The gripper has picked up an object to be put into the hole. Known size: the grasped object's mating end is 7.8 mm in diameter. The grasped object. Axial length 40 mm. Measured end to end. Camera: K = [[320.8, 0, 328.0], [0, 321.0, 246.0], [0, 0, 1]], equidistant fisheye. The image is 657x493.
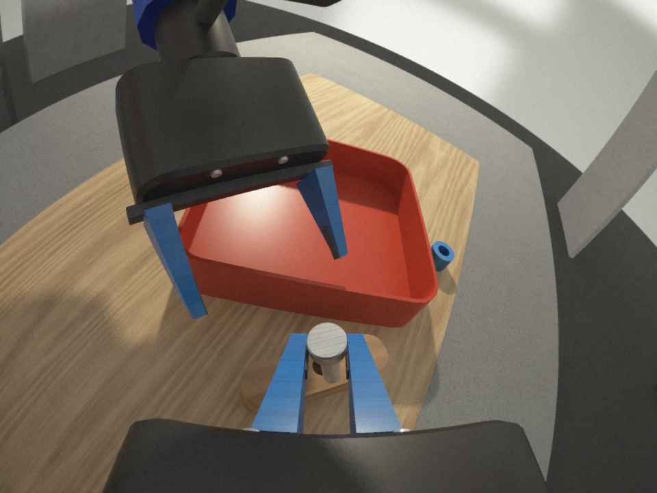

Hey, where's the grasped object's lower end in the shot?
(331, 375)
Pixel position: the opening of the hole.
(322, 366)
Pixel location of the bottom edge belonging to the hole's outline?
(322, 375)
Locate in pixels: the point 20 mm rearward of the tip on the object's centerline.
(329, 360)
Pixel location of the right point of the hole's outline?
(331, 367)
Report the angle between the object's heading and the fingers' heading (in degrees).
67.4 degrees
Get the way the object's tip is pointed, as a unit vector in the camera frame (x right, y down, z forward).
[0.06, 0.65, 0.75]
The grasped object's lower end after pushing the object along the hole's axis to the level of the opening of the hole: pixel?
(325, 381)
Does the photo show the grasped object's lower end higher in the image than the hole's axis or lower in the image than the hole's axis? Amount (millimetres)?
lower, 7.9 mm
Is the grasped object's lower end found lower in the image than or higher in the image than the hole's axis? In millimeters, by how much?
lower, 7.9 mm
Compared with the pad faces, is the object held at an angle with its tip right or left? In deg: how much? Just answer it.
right, 3.6 degrees
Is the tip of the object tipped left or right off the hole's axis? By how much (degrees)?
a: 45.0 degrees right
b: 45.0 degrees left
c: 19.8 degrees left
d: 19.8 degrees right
d
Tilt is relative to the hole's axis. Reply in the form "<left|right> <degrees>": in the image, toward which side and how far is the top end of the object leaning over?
left 19.8
